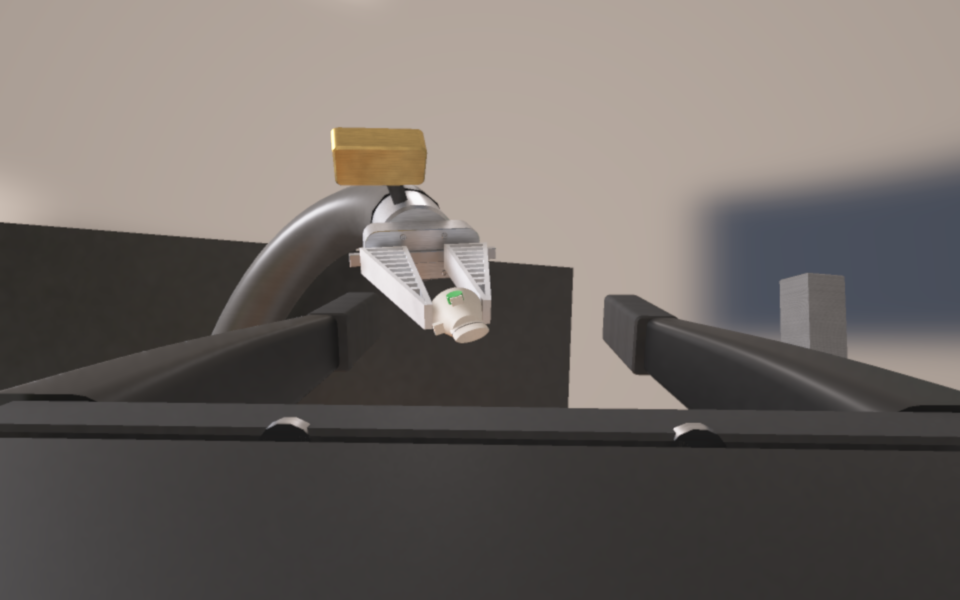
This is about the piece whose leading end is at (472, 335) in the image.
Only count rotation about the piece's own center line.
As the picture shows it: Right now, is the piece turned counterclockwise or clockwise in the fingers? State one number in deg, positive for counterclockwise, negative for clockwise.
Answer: 14
